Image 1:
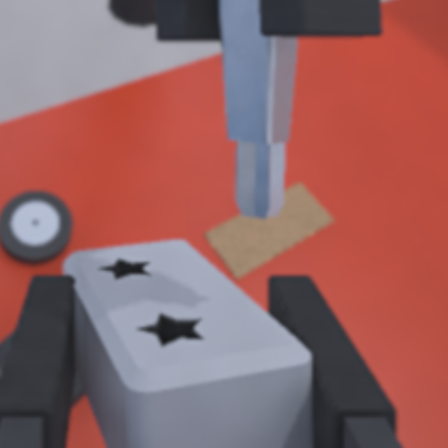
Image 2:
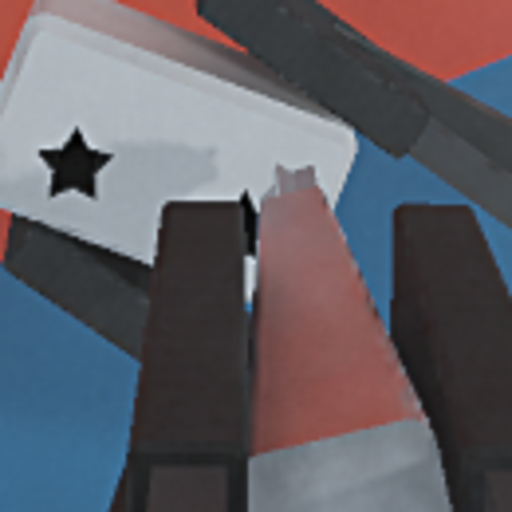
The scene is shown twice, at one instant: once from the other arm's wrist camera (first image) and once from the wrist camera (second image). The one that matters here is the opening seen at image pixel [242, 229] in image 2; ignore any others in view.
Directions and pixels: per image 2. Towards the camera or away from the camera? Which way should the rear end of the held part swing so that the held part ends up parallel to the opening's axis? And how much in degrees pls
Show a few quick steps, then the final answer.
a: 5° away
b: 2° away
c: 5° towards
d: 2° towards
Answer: If it were straight, the held part would be seen about 27° from end-on
It's seen about 22° from end-on
Its rear end leans 27 - 22 = 5° towards the camera, so its tip points away from the camera
So: a
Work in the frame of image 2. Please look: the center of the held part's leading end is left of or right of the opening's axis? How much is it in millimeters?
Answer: 6.8 mm right
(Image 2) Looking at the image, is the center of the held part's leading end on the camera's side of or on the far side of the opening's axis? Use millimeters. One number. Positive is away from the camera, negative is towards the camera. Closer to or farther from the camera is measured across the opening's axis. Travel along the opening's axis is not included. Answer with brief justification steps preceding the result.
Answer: Image 2: tip at [290, 185], opening at [242, 229]
Image 1: tip at [257, 214], opening at [172, 329]
Let g be the gap along the axis, d the offset away from image 2's camera, and s the offset to the right in image 2
s ≈ 6.8 mm
In image 2 it looks -4.3 mm out along the axis: 0.47 g + 0.88 d - 0.04 s = -4.3
In image 1 it looks 15.6 mm out along the axis: 0.91 g - 0.31 d - 0.28 s = 15.6
Solving: g = 15.0 mm, d = -12.6 mm
So: -12.6
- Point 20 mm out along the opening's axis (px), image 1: [169, 189]
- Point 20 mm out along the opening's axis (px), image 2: [249, 319]
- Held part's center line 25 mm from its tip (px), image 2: [308, 285]
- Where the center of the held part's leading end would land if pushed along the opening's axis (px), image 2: [281, 131]
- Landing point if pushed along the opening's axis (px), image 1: [260, 314]
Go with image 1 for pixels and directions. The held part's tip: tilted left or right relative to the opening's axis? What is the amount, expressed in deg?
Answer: 3° left
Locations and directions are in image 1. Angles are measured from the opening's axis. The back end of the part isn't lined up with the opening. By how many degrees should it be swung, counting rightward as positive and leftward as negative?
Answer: -3°
